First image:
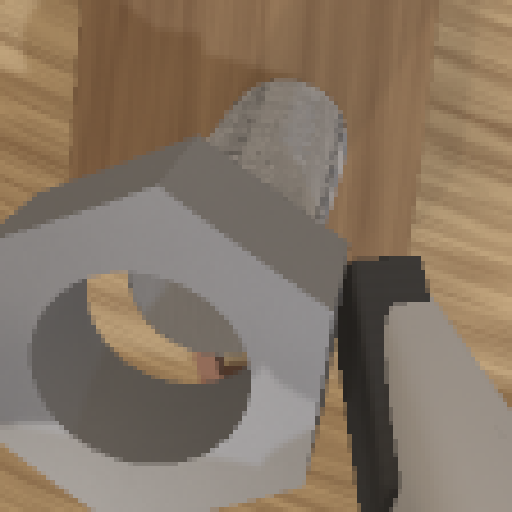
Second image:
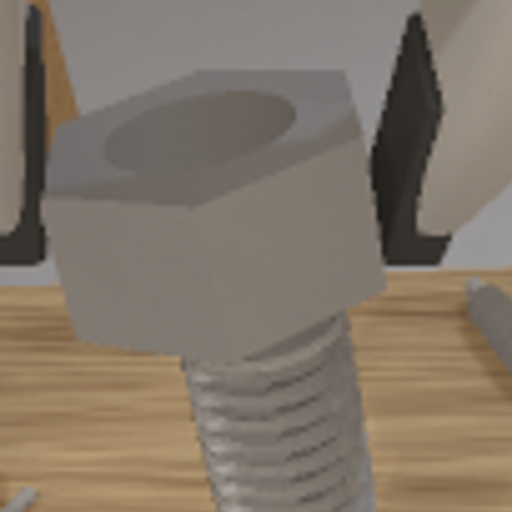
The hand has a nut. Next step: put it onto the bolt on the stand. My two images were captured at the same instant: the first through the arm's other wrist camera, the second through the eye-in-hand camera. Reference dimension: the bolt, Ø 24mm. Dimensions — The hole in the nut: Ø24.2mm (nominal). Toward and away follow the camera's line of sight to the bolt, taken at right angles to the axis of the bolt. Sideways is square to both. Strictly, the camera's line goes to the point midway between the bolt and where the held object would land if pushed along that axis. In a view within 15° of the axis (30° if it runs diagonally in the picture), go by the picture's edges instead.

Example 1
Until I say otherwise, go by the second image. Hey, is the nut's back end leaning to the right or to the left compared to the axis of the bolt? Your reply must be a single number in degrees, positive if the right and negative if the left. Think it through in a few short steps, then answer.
Leading end at (230, 273)
20 mm back along its center line: (199, 132)
If it were straight, that would be at (199, 132)
The difference has a component of 0.0 px to the right
At about 8.19 px/mm, that's 0.0 / 8.19 = 0.0 mm
Its back end leans asin(0.0 / 20) = 0° that way
So: 0
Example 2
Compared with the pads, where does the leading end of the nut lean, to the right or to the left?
right
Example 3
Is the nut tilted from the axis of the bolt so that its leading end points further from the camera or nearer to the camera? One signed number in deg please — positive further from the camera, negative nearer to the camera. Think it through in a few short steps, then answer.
If it were straight, the nut would be seen about 62° from end-on
It's seen about 62° from end-on
Its back end leans 62 - 62 = 0°
So: 0
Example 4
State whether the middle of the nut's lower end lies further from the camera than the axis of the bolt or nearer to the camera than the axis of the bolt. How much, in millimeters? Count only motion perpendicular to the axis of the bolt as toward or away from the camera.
0.0 mm
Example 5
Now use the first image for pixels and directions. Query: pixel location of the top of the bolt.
(212, 280)
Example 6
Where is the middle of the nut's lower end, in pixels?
(181, 299)
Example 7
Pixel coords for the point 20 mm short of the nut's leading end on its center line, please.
(138, 371)
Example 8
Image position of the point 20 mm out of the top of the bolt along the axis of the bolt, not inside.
(177, 346)
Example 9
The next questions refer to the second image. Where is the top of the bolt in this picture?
(259, 315)
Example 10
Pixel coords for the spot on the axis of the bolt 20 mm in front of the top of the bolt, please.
(230, 179)
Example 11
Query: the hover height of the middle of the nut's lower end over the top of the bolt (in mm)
7.1 mm
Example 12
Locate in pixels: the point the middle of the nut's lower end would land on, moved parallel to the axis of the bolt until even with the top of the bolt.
(240, 319)
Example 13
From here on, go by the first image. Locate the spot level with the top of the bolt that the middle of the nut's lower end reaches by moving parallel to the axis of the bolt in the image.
(193, 278)
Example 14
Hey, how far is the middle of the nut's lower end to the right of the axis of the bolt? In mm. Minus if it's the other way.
-2.3
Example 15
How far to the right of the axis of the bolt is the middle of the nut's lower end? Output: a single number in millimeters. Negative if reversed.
-2.3
